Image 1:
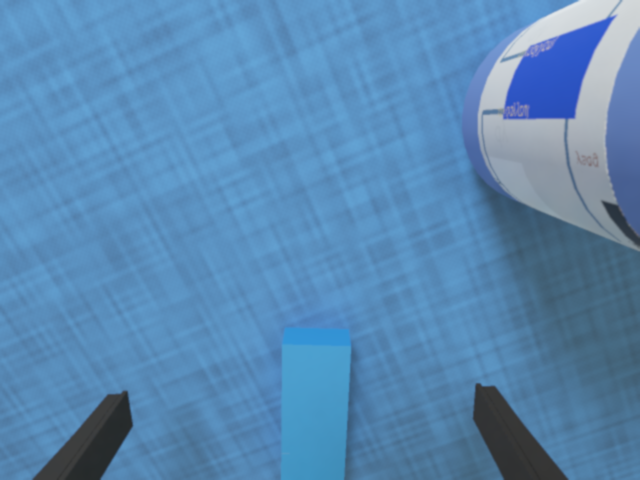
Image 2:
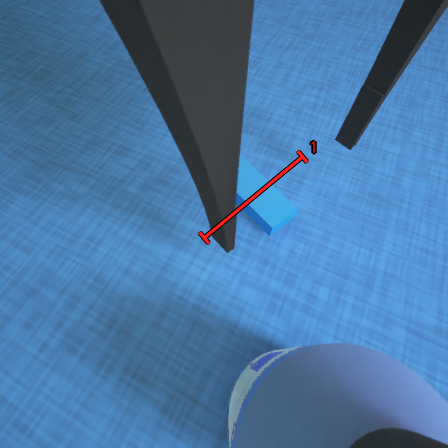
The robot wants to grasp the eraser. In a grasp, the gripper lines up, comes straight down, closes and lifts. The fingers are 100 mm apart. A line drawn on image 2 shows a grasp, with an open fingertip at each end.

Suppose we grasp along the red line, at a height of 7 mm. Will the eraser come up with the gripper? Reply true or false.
true
